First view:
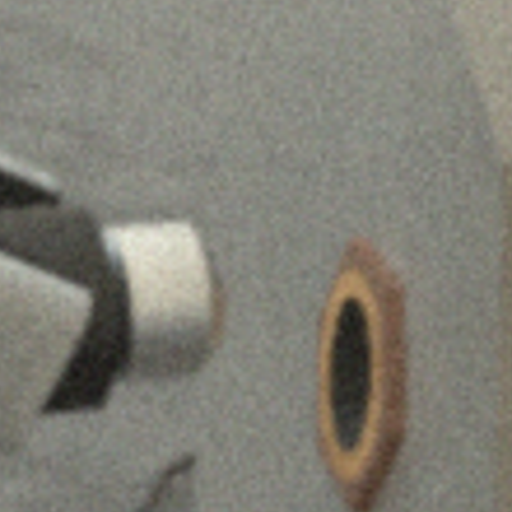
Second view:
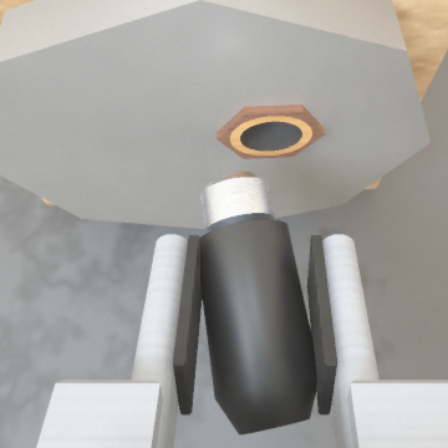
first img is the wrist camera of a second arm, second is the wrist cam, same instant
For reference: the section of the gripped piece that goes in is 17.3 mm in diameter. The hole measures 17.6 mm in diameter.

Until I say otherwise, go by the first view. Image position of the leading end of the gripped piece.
(208, 298)
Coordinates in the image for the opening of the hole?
(349, 374)
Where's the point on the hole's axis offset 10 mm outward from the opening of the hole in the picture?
(261, 372)
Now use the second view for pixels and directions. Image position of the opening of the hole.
(271, 137)
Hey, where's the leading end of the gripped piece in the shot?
(232, 180)
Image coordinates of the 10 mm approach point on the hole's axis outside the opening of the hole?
(274, 170)
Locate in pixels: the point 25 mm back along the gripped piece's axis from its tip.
(250, 283)
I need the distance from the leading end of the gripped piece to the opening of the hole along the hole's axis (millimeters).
14.1
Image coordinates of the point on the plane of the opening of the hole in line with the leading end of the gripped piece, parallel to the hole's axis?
(230, 132)
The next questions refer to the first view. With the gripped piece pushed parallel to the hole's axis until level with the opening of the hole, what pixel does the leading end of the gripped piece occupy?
(329, 302)
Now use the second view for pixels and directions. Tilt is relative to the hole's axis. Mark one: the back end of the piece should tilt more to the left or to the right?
left
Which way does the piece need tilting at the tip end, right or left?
Right
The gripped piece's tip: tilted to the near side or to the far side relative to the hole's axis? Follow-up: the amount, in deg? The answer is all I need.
4 deg to the near side
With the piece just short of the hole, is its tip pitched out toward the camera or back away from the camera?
Out toward the camera
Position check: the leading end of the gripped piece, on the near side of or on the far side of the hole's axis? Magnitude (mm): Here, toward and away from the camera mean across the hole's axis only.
4.6 mm to the near side
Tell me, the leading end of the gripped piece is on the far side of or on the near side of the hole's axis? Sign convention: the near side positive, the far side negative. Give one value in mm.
4.6
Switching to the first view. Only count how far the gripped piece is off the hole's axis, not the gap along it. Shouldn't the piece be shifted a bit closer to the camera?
Yes
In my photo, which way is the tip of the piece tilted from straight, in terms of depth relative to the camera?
Away from the camera
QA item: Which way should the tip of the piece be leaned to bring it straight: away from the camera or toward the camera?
The tip should be leaned 5° toward the camera.
